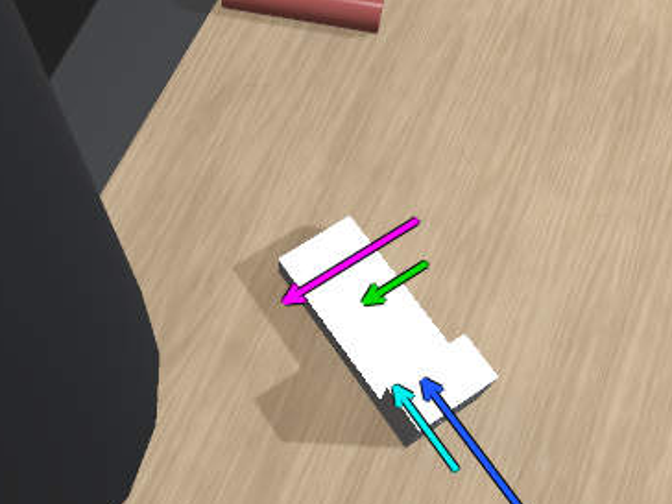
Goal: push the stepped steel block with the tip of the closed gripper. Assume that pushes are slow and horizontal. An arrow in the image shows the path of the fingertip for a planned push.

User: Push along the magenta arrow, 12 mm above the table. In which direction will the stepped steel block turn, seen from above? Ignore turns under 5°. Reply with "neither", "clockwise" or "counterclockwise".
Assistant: counterclockwise
